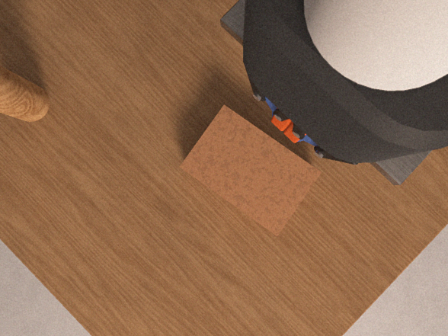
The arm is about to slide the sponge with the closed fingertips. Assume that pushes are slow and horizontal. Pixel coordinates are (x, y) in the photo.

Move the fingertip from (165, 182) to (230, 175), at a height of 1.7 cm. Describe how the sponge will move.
It slides, and turns clockwise by about 10° (seen from above).
